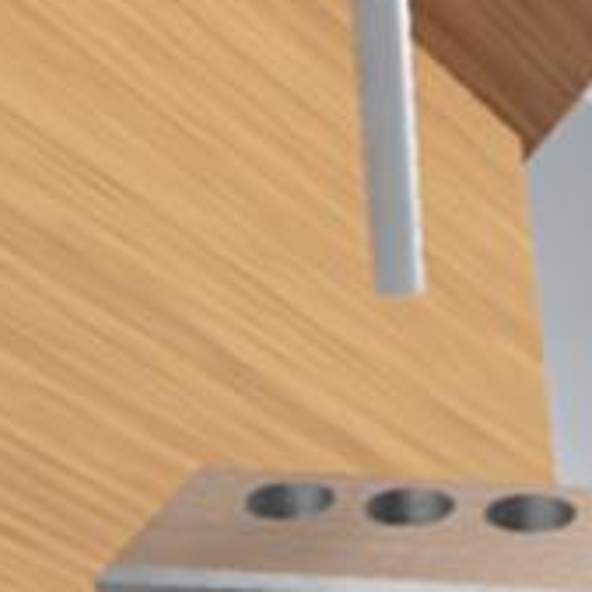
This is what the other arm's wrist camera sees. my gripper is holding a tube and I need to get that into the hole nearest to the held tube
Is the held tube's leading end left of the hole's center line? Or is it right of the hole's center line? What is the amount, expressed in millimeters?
0 mm
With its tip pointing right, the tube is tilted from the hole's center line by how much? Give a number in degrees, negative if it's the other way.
0
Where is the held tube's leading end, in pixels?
(397, 288)
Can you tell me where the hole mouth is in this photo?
(409, 506)
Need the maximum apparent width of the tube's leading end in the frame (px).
50 px
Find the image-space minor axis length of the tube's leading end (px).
13 px
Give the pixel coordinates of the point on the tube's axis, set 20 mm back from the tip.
(382, 73)
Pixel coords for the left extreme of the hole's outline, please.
(362, 508)
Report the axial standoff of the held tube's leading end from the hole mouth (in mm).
24 mm
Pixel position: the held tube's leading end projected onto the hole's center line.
(393, 294)
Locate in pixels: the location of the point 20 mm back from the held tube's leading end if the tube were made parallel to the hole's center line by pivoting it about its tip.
(382, 73)
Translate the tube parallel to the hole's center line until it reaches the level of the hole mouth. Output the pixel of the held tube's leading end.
(412, 498)
